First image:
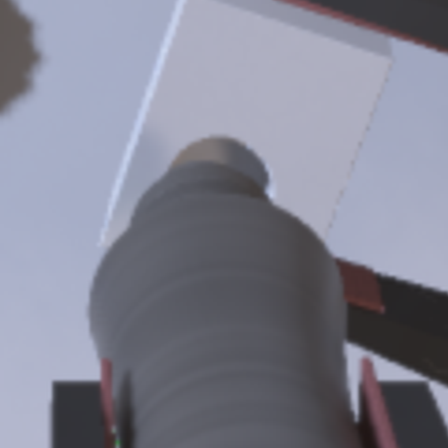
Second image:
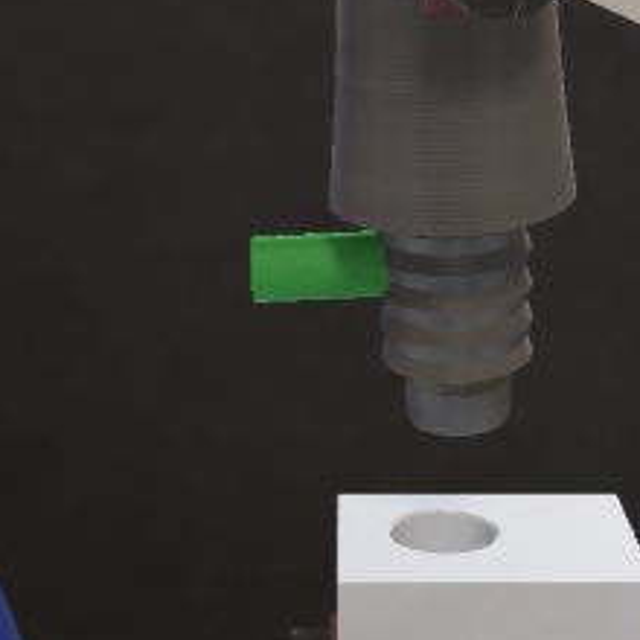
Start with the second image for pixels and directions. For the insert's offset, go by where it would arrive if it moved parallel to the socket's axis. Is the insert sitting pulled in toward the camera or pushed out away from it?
Pushed out away from the camera, 1.9 mm.
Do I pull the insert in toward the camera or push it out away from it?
Pull it in toward the camera, 1.9 mm.
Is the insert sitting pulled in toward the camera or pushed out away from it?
Pushed out away from the camera, 1.9 mm.
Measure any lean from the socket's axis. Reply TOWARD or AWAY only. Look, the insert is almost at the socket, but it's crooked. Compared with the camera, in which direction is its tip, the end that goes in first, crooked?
AWAY
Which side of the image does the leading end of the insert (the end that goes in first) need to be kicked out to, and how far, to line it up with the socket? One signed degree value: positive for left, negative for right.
3°
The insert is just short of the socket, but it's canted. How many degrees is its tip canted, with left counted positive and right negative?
-3°
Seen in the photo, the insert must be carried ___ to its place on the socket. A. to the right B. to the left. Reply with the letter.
B
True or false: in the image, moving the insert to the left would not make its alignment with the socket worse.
True
